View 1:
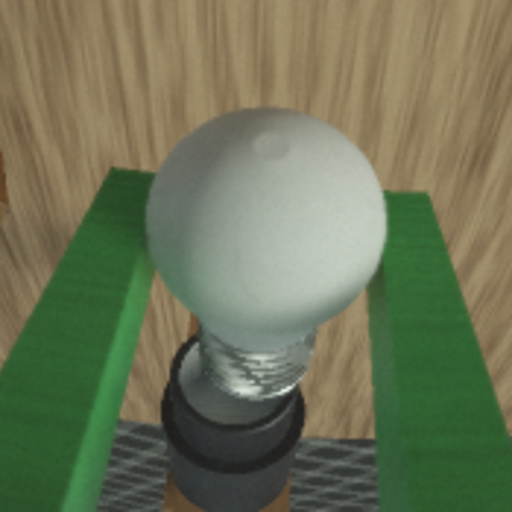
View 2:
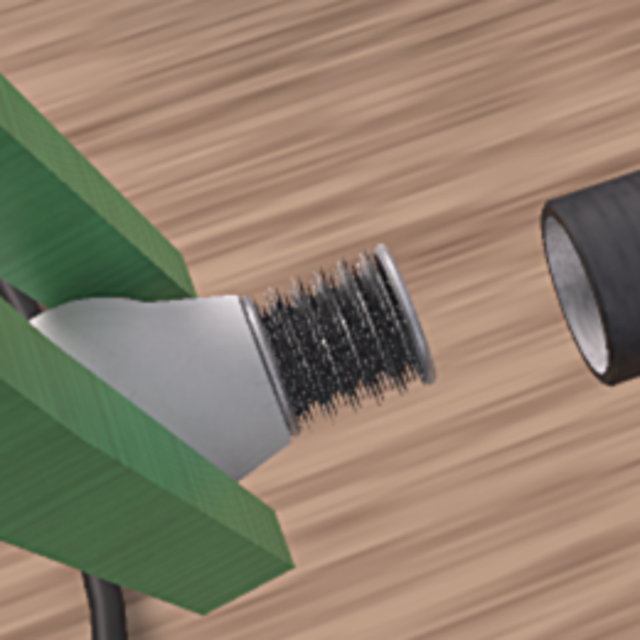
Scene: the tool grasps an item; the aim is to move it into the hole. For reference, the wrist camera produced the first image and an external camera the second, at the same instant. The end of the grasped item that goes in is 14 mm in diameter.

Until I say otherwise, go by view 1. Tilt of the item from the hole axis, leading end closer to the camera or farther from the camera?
closer
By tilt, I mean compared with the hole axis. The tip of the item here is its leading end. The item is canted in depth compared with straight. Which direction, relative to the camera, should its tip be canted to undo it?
Away from the camera
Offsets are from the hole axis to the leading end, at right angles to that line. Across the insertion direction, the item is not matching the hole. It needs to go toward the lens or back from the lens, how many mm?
Back from the lens, 2.4 mm.
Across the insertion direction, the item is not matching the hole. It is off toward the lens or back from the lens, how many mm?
Toward the lens, 2.4 mm.
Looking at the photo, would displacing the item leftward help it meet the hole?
Yes
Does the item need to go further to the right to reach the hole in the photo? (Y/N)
N
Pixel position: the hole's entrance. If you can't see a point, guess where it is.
[234, 376]
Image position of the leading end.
[255, 353]
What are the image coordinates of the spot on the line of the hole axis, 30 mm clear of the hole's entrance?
[238, 281]
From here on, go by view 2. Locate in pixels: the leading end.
[411, 312]
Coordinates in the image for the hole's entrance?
[575, 294]
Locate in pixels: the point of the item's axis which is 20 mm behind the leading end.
[200, 392]
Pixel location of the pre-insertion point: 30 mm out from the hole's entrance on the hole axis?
[262, 402]
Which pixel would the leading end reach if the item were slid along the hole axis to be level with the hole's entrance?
[565, 259]
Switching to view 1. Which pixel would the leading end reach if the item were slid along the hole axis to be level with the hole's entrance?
[251, 393]
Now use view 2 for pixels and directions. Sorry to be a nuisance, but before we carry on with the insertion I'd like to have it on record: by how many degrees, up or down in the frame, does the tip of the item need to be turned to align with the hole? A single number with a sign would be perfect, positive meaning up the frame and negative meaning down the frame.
-2°
